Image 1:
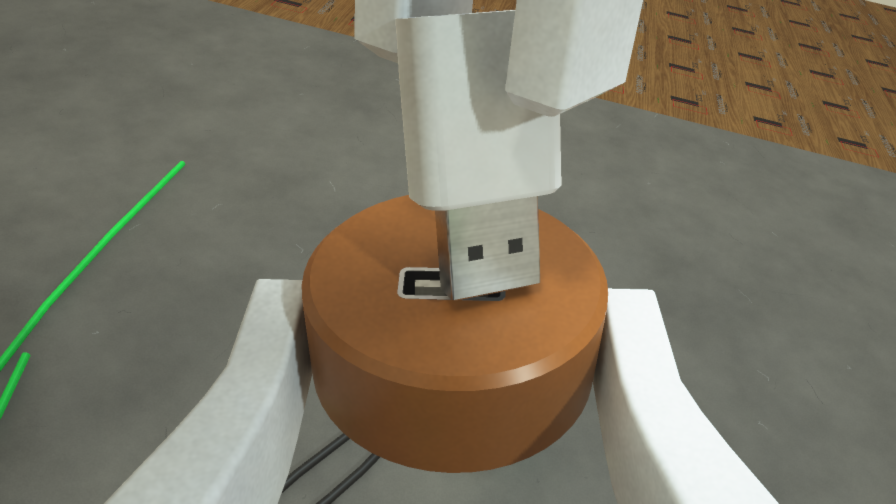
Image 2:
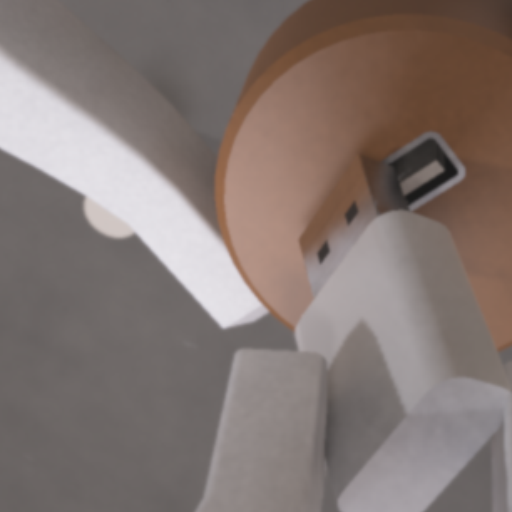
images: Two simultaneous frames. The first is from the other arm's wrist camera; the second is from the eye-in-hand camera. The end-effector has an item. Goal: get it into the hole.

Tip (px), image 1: (490, 287)
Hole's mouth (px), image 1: (451, 283)
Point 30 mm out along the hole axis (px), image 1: (457, 65)
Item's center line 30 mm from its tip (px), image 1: (478, 42)
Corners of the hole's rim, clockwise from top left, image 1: (404, 270), (499, 273), (500, 297), (402, 295)
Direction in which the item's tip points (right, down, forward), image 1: [0.07, 0.95, 0.30]
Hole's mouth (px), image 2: (396, 186)
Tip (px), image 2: (345, 203)
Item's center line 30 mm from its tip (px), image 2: (415, 426)
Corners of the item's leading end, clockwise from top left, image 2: (357, 151), (395, 166), (333, 251), (296, 239)
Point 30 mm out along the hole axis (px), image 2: (379, 350)
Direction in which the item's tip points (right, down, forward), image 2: [-0.22, -0.67, 0.70]
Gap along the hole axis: 1.1 mm
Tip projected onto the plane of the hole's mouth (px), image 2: (346, 198)
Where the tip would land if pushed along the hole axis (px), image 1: (490, 294)

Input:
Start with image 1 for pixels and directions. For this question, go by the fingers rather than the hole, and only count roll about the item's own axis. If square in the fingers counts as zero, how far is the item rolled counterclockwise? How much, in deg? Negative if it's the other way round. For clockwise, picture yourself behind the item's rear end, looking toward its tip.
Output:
-32

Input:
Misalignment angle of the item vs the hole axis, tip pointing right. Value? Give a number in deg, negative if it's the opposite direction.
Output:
6

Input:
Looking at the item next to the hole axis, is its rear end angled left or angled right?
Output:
Left

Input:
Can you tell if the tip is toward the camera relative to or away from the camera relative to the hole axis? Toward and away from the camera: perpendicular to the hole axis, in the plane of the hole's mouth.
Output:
Toward

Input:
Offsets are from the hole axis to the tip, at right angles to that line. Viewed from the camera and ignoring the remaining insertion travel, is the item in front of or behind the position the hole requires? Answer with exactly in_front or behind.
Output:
in_front

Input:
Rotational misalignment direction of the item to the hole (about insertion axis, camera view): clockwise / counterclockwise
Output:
counterclockwise

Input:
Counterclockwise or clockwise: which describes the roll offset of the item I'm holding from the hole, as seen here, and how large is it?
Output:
Counterclockwise, 22°.

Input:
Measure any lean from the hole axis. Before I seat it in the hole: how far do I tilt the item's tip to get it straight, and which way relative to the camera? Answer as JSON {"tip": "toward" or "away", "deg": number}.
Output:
{"tip": "away", "deg": 19}

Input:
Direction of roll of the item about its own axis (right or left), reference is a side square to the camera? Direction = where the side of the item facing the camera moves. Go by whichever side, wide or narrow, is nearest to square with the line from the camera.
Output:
Right

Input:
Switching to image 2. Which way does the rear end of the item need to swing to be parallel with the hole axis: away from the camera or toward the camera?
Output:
Toward

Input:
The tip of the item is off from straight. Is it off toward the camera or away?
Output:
toward

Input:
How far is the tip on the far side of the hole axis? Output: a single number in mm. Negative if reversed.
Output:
2.1
